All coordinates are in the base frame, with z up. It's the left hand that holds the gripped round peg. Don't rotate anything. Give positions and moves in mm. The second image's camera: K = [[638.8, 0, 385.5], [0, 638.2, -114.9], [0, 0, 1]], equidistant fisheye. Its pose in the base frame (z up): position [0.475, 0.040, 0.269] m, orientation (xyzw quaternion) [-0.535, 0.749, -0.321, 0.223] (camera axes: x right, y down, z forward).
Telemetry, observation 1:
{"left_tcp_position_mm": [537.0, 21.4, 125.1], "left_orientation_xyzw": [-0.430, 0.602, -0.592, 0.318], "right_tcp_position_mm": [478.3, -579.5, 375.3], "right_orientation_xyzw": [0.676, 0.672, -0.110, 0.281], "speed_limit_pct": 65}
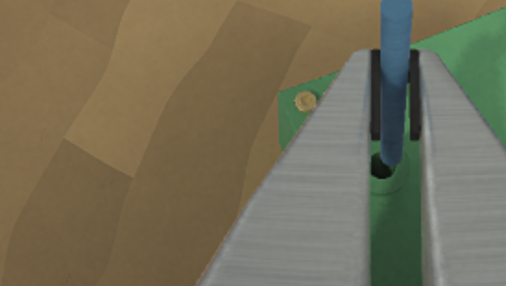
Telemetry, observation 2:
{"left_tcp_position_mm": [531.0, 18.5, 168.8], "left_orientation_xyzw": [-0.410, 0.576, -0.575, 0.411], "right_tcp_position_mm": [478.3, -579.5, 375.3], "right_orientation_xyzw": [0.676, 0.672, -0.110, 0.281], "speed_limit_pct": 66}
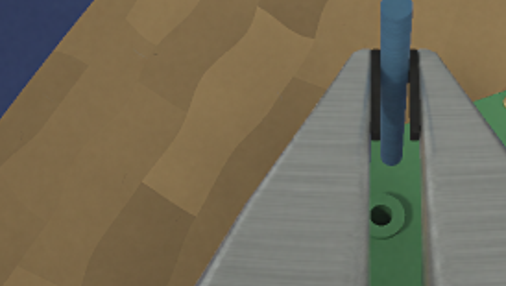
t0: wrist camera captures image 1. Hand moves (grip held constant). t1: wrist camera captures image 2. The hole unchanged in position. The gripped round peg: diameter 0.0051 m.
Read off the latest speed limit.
66%
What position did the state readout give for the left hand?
[531.0, 18.5, 168.8]
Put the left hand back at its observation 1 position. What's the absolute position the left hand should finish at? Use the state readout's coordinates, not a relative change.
[537.0, 21.4, 125.1]
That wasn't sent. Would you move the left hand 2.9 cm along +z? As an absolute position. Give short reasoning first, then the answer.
Now at [531.0, 18.5, 168.8]
Move by [0.0, 0.0, 29.0]
x: 531.0 + 0.0 = 531.0
y: 18.5 + 0.0 = 18.5
z: 168.8 + 29.0 = 197.8
Answer: [531.0, 18.5, 197.8]
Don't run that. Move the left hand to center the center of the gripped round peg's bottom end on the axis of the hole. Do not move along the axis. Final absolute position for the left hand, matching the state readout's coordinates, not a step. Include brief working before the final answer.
Now at [531.0, 18.5, 168.8]
Move by [-0.8, 2.7, 0.0]
x: 531.0 - 0.8 = 530.2
y: 18.5 + 2.7 = 21.2
z: 168.8 + 0.0 = 168.8
Answer: [530.2, 21.2, 168.8]
